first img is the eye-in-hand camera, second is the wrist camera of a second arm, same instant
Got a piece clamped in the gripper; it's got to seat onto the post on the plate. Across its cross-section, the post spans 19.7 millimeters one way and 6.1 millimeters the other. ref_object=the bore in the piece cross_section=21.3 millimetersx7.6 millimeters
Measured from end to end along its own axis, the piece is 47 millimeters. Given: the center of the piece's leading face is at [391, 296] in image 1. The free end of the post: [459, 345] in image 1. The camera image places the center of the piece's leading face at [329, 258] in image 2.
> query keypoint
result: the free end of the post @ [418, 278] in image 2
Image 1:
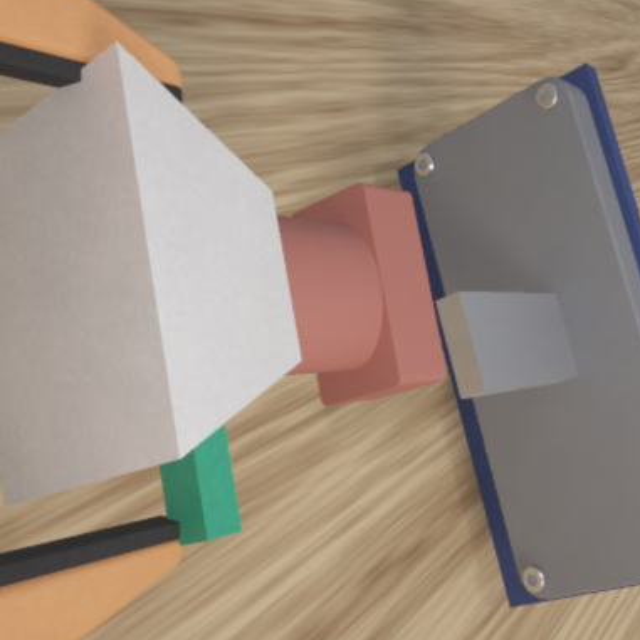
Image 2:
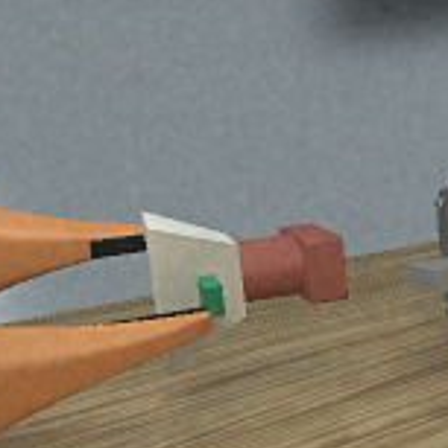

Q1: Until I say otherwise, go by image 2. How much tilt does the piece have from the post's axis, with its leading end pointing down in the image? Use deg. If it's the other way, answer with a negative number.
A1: -1
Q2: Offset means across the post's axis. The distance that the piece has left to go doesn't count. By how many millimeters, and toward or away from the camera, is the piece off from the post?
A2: 5.5 mm away from the camera.
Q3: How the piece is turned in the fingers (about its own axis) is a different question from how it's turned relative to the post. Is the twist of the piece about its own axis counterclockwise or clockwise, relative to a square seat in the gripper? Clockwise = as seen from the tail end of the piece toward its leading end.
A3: counterclockwise
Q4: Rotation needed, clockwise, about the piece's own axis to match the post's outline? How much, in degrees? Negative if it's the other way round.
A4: -4
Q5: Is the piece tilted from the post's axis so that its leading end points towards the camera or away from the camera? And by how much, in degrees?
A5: towards, 1°
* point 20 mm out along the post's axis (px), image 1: [381, 350]
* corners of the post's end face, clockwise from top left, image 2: [404, 263], [432, 271], [434, 293], [405, 284]
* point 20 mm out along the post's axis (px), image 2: [350, 288]
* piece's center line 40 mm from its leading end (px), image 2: [182, 280]
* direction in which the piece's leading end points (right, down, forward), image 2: [0.95, -0.14, 0.27]
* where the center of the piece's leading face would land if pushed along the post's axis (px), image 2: [406, 247]
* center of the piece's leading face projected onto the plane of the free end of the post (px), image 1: [482, 297]
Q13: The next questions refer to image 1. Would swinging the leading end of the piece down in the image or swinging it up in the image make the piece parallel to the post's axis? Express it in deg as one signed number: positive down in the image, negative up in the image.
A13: 0
